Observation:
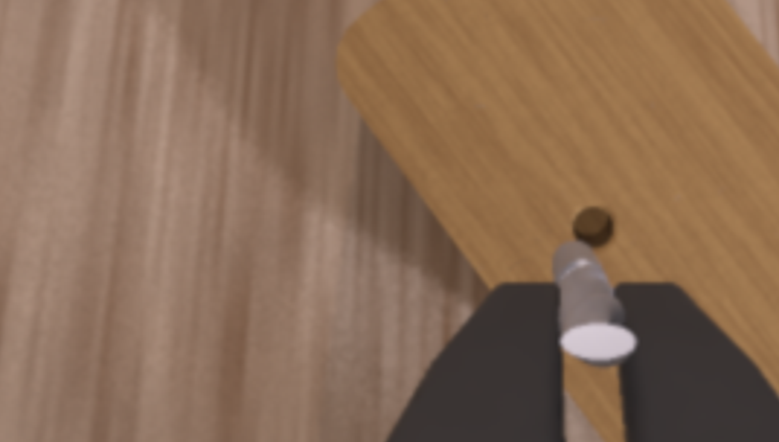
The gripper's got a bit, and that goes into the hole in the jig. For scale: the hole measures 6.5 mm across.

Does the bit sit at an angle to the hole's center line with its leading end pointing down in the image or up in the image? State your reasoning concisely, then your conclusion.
Leading end at (574, 263)
50 mm back along its center line: (586, 303)
If it were straight, that would be at (587, 336)
The difference has a component of 32.4 px up in the image
At about 10.57 px/mm, that's 32.4 / 10.57 = 3.1 mm
Its tail end leans asin(3.1 / 50) = 4° that way, so its leading end points down in the image
So: Down
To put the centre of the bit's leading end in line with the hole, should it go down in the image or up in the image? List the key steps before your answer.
Leading end at (574, 263), hole at (593, 228)
Gap along the axis ≈ 33.1 mm
Pushed straight in, it lands at (568, 232)
Its miss has a component of 4.5 px down in the image
Scale that way ≈ 6.58 px/mm
Offset = 4.5 / 6.58 = 0.7 mm
So: Up
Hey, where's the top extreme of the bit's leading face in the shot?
(574, 244)
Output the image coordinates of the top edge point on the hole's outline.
(593, 206)
